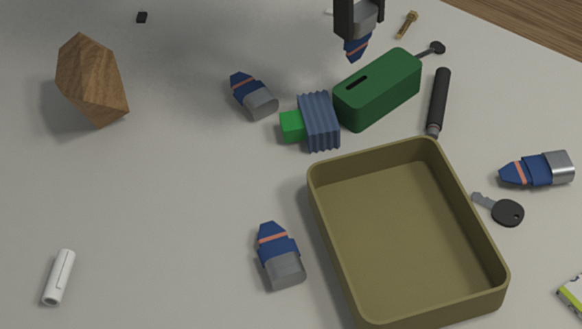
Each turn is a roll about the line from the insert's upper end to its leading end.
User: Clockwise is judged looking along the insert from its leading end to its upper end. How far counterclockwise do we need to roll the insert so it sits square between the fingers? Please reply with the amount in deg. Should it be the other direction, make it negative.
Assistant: 0
